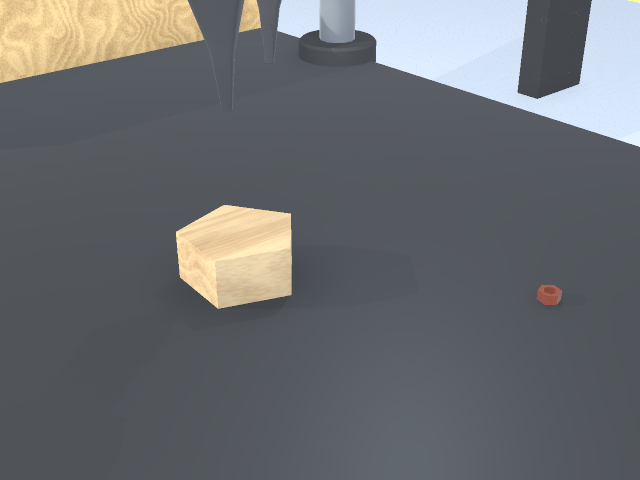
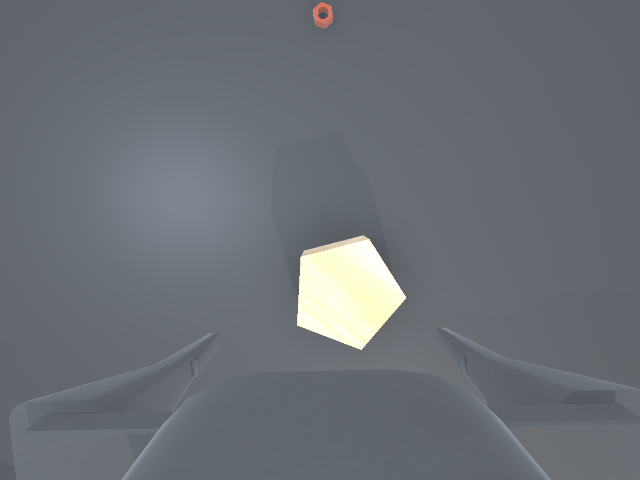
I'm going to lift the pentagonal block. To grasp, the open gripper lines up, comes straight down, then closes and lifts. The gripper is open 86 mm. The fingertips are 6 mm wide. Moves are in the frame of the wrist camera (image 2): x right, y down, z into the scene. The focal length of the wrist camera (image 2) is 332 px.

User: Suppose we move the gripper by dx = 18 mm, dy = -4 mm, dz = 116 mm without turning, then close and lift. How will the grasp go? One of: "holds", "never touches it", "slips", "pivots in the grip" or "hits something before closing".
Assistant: holds

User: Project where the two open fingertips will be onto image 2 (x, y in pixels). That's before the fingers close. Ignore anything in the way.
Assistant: (291, 287) and (406, 284)

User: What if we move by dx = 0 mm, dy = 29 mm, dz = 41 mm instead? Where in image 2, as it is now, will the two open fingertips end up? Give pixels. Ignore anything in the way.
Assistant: (243, 371) and (408, 367)

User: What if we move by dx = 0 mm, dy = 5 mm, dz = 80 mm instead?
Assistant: (257, 309) and (392, 306)

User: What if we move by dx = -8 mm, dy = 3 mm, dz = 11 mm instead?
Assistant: (210, 338) and (408, 333)

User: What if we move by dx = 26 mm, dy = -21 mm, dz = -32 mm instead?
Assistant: (272, 301) and (558, 294)

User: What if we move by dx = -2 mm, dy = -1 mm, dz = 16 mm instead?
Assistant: (226, 326) and (419, 321)

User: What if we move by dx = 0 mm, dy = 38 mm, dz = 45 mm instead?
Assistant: (245, 385) and (406, 382)

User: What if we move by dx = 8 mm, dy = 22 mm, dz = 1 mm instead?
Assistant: (239, 392) and (455, 388)

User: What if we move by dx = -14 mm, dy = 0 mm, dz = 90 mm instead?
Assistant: (239, 299) and (368, 295)
